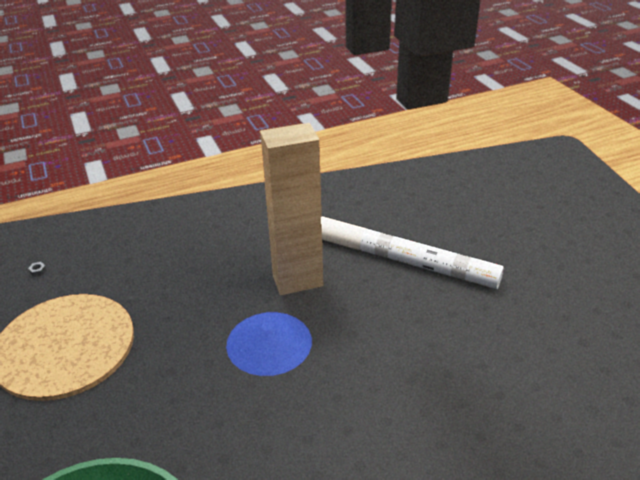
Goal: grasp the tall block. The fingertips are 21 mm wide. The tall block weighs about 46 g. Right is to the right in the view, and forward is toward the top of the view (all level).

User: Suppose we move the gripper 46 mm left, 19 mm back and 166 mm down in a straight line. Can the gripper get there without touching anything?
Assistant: No
